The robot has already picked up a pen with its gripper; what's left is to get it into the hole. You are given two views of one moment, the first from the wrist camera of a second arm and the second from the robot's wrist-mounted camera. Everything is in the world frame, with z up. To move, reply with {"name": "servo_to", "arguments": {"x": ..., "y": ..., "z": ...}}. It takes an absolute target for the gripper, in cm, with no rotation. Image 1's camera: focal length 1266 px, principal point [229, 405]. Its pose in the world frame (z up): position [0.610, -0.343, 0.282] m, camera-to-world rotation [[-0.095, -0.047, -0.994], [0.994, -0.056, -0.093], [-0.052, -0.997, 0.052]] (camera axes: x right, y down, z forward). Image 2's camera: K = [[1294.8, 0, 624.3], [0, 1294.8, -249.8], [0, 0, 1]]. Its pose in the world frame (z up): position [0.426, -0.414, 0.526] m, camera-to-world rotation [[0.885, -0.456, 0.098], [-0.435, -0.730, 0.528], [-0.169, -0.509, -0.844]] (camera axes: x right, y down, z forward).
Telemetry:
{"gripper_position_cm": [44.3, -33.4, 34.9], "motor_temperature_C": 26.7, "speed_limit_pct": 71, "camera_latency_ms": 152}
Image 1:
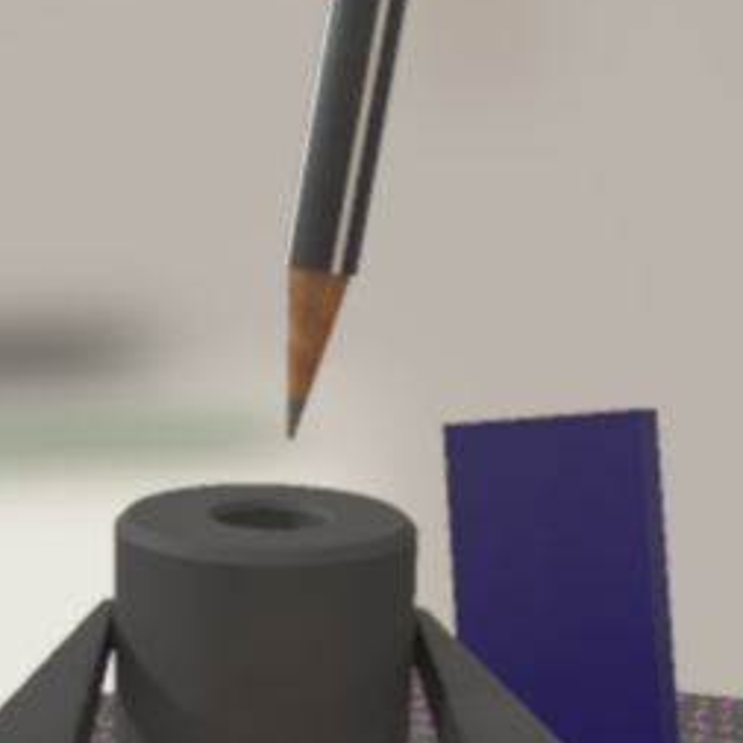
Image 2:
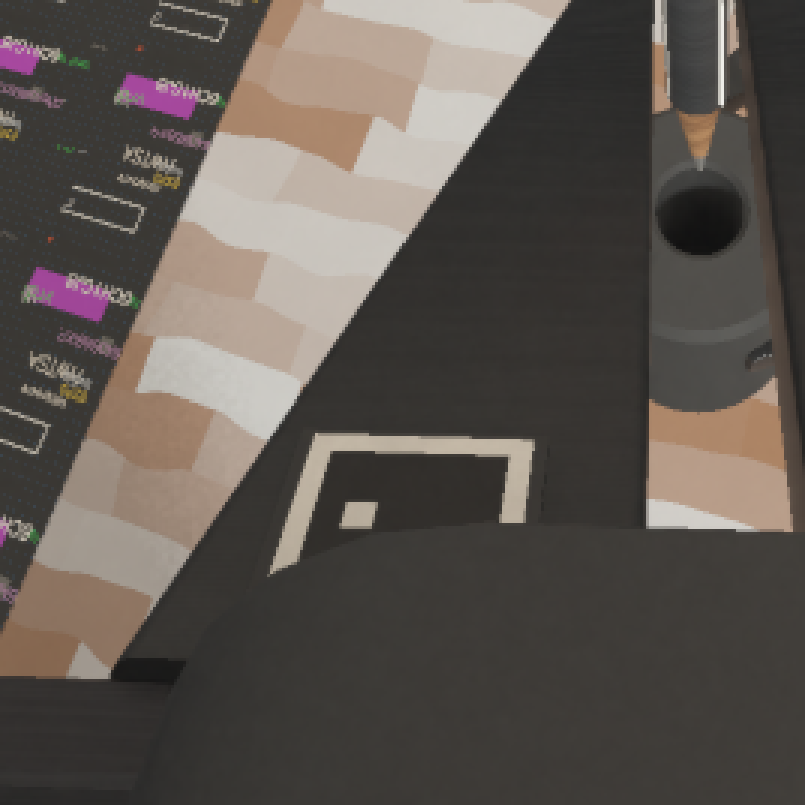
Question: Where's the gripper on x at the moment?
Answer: 44.3 cm
